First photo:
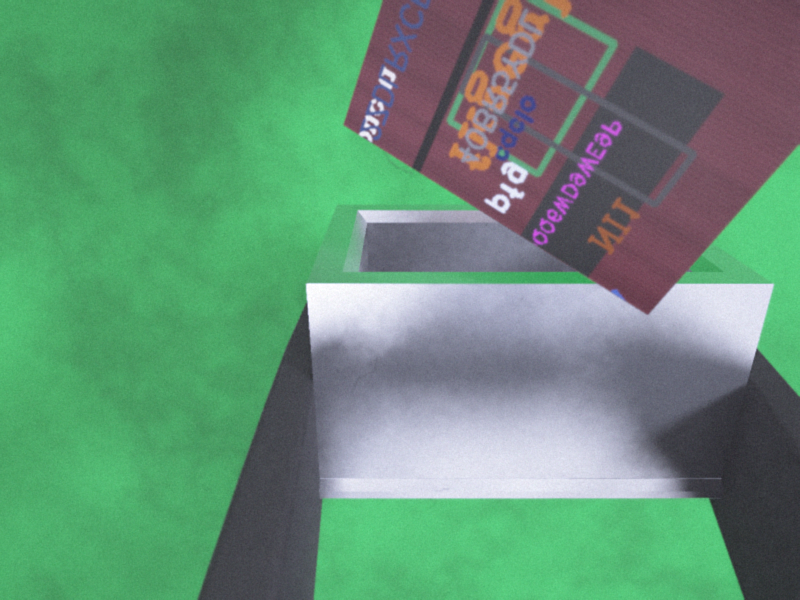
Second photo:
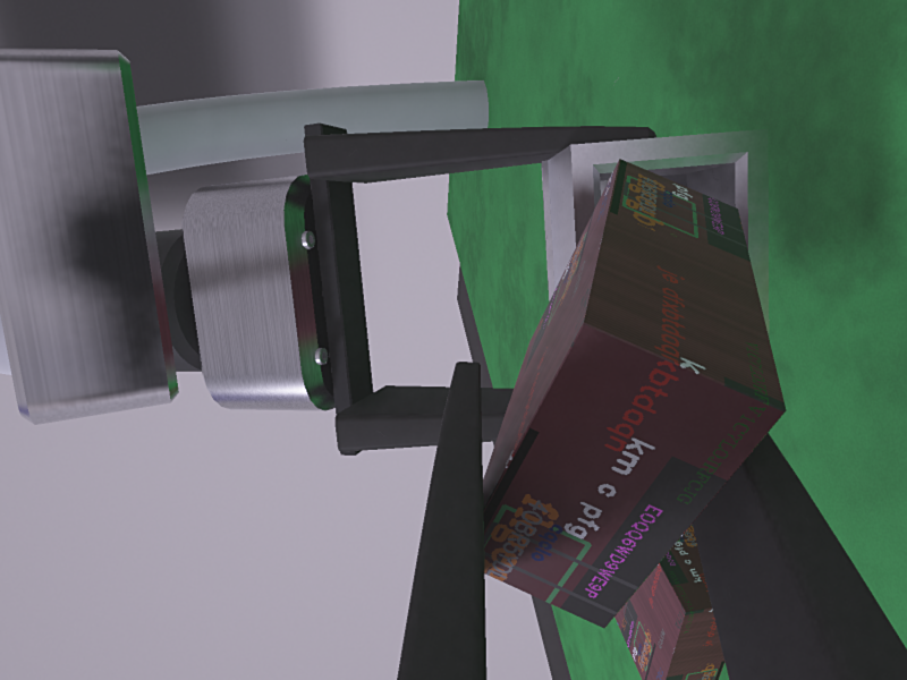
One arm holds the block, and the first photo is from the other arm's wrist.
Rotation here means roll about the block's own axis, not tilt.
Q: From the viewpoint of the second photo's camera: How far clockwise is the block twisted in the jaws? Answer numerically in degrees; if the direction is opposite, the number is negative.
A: 18

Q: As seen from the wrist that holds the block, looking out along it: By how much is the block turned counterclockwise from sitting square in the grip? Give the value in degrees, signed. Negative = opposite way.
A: -18

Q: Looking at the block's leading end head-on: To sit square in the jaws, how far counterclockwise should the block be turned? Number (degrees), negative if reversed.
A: -18
